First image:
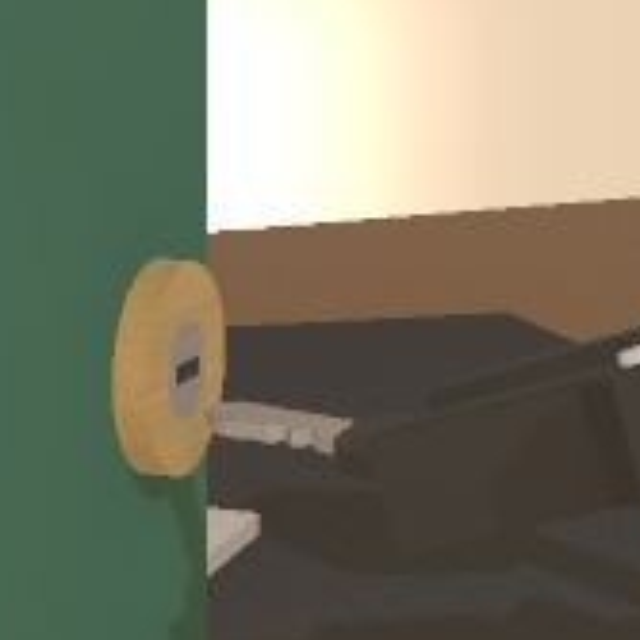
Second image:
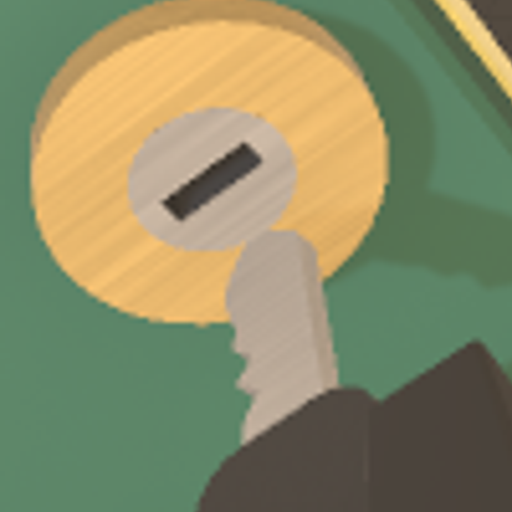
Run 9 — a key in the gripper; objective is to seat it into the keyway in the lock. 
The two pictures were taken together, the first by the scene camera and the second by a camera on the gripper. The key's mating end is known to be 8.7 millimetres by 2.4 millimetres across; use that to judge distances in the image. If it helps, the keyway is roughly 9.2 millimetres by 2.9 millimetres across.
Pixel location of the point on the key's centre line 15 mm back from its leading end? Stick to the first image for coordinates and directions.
[301, 431]

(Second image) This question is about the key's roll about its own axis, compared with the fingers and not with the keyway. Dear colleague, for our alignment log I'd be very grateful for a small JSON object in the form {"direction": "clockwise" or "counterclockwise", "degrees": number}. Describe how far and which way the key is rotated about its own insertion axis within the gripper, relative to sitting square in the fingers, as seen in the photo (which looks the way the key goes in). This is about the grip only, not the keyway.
{"direction": "counterclockwise", "degrees": 6}

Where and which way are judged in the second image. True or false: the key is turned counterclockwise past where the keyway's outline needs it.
True

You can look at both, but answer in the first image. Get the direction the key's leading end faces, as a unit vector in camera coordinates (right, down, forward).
[-0.92, -0.22, 0.32]

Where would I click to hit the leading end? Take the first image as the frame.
[209, 414]

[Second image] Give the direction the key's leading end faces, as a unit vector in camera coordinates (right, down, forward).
[-0.13, -0.72, 0.68]

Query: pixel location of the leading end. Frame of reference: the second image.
[264, 244]

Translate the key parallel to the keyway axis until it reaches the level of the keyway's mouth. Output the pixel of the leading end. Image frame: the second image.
[258, 223]

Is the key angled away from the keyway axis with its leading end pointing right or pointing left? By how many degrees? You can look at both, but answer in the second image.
5 degrees right

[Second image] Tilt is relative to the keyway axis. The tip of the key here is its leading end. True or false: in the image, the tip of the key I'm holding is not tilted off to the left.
True

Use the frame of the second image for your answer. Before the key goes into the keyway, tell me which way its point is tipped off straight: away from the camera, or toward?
Toward

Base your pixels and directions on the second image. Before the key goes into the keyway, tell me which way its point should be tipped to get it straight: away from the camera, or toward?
Away

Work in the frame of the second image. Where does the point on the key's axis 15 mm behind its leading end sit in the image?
[281, 366]

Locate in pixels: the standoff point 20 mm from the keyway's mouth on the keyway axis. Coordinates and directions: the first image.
[316, 384]

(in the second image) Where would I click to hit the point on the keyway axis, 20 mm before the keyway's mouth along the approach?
[246, 322]

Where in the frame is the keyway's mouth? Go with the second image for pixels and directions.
[212, 181]

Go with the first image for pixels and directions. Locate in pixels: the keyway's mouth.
[187, 370]

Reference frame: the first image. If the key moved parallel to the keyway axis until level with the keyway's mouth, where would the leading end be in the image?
[188, 412]

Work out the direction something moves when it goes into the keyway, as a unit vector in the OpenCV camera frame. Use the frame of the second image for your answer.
[-0.20, -0.65, 0.73]

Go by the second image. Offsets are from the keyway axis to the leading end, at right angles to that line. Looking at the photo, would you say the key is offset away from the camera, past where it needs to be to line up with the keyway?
Yes

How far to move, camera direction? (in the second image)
5.5 mm toward the camera.

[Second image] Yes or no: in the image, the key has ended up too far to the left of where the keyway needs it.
No

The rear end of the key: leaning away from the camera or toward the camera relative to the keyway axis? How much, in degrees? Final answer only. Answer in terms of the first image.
6 degrees toward
